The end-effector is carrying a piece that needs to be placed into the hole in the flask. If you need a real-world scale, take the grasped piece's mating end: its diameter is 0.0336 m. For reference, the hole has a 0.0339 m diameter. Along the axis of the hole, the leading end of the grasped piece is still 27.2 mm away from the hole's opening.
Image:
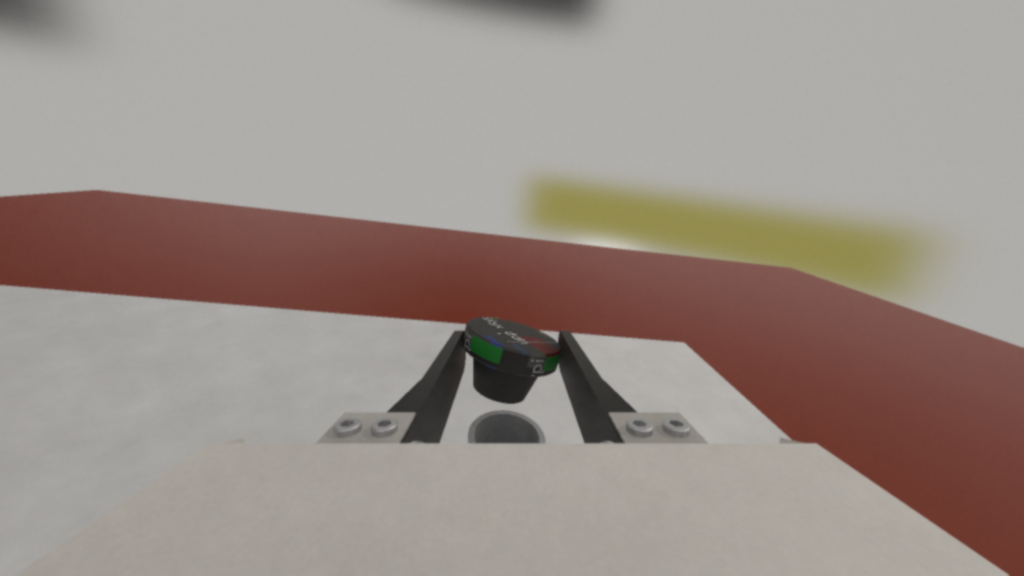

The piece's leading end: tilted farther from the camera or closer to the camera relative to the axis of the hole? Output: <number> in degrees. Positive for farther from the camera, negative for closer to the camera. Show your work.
Leading end at (499, 389)
20 mm back along its center line: (509, 351)
If it were straight, that would be at (504, 353)
The difference has a component of 3.6 px farther from the camera
At about 1.04 px/mm, that's 3.6 / 1.04 = 3.5 mm
Its top leans asin(3.5 / 20) = 10° that way, so its leading end points closer to the camera
=> -10
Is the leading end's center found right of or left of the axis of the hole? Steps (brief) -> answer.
Leading end at (499, 389), hole at (507, 435)
Gap along the axis ≈ 27.2 mm
Pushed straight in, it lands at (493, 434)
Its miss has a component of 13.9 px left
Scale that way ≈ 1.95 px/mm
Offset = 13.9 / 1.95 = 7.1 mm
=> Left
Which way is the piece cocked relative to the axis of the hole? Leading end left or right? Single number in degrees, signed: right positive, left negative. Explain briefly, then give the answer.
Leading end at (499, 389)
20 mm back along its center line: (509, 351)
If it were straight, that would be at (504, 353)
The difference has a component of 5.4 px right
At about 2.1 px/mm, that's 5.4 / 2.1 = 2.6 mm
Its top leans asin(2.6 / 20) = 7° that way, so its leading end points left
=> -7
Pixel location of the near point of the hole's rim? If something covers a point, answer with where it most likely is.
(504, 461)
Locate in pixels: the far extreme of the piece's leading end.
(500, 378)
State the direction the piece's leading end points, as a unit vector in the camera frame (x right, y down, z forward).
[-0.26, 0.95, 0.15]
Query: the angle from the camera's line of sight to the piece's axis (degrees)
65°
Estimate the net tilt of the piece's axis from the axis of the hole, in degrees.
13°
